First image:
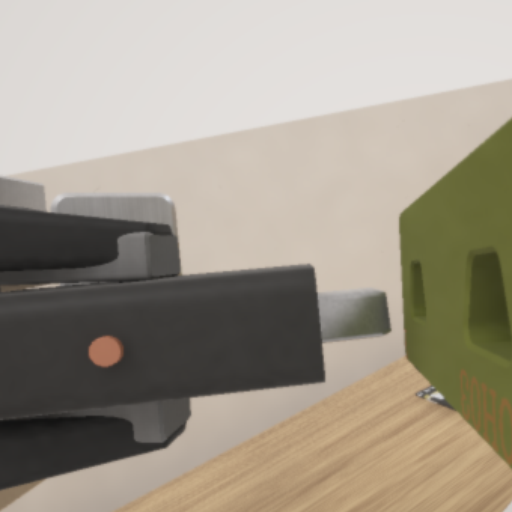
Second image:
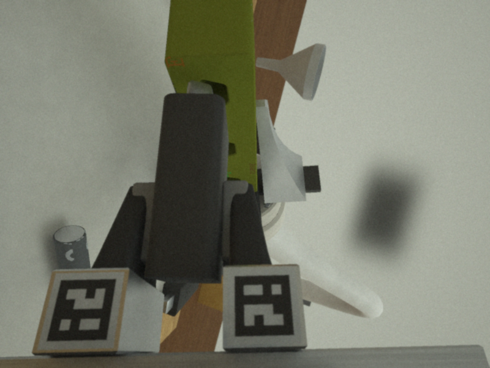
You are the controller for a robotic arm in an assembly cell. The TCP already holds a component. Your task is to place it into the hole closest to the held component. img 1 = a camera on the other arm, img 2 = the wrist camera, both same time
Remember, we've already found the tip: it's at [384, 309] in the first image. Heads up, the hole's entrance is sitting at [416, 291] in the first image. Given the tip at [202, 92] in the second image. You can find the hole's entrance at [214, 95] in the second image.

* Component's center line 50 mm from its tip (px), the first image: [81, 340]
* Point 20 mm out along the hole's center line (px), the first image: [295, 297]
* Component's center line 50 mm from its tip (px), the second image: [191, 235]
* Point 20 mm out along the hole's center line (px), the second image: [213, 141]
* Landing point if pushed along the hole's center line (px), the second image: [202, 81]
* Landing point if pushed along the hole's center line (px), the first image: [410, 307]
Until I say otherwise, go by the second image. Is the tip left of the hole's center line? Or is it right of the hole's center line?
Left
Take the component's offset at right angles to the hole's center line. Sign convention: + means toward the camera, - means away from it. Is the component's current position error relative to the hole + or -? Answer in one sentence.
The error is +.
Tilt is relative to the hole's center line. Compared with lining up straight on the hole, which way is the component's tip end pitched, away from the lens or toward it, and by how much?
Toward the lens, 3°
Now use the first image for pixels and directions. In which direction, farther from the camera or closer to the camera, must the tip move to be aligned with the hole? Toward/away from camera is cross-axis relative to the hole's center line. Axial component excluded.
Closer
